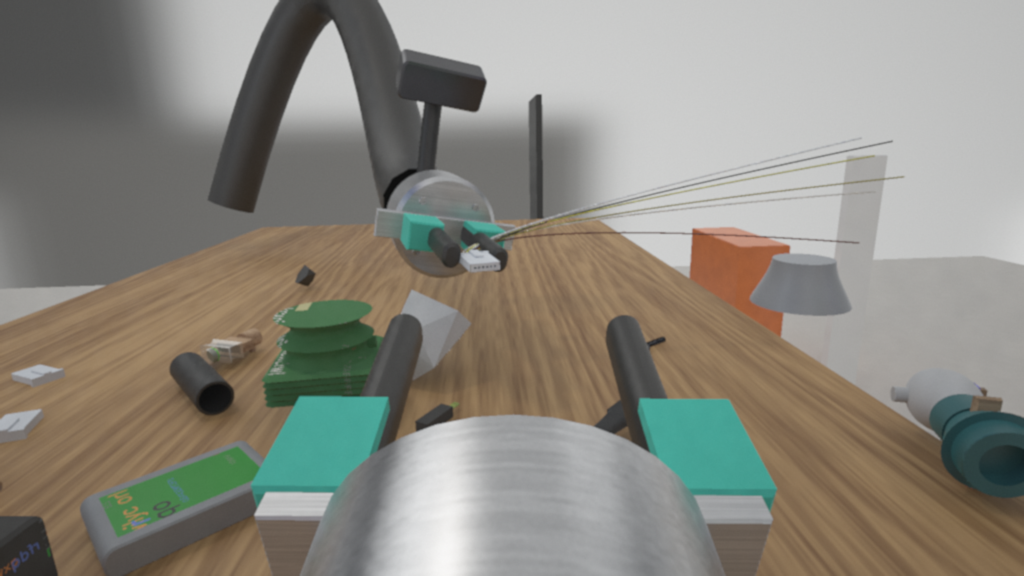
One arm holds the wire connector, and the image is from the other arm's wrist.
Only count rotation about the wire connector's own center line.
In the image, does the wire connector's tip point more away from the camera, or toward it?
Toward
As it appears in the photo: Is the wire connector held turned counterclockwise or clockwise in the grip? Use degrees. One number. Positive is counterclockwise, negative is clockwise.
+11
